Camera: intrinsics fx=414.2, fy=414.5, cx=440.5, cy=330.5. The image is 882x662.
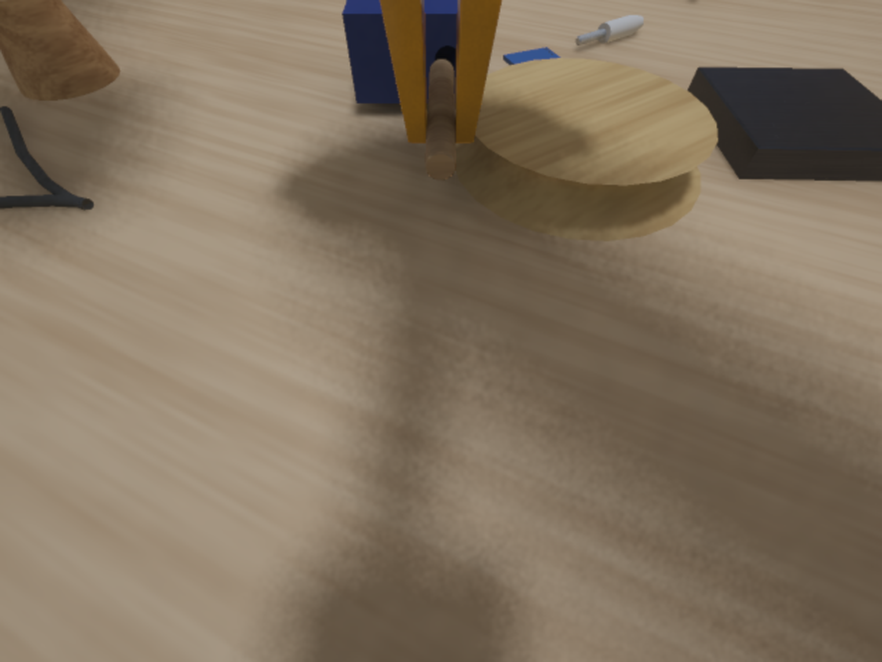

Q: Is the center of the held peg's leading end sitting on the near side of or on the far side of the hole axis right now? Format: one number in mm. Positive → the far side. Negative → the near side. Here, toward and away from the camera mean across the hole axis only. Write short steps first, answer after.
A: Tip at (441, 72), hole at (447, 60)
Gap along the axis ≈ 11.2 mm
Pushed straight in, it lands at (441, 58)
Its miss has a component of 2.0 px to the near side
Scale that way ≈ 3.04 px/mm
Offset = 2.0 / 3.04 = 0.7 mm
=> -0.7

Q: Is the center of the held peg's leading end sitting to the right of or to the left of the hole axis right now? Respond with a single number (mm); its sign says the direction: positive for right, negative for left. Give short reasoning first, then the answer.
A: Tip at (441, 72), hole at (447, 60)
Gap along the axis ≈ 11.2 mm
Pushed straight in, it lands at (441, 58)
Its miss has a component of 5.6 px left
Scale that way ≈ 2.72 px/mm
Offset = 5.6 / 2.72 = 2.1 mm
=> -2.1

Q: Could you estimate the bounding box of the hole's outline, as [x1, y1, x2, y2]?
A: [434, 45, 460, 74]

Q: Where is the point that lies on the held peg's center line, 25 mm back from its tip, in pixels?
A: (441, 107)

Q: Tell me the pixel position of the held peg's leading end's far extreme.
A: (441, 83)

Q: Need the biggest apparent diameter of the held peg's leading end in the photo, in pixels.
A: 24 px

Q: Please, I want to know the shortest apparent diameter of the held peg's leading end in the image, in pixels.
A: 22 px

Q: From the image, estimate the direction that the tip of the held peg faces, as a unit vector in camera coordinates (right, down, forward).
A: [0.01, -0.81, 0.58]

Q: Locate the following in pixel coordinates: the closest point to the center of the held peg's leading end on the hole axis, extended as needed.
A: (447, 74)

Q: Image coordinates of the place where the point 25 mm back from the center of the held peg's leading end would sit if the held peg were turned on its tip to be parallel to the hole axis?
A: (441, 107)

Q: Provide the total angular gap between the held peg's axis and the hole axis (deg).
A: 0 degrees
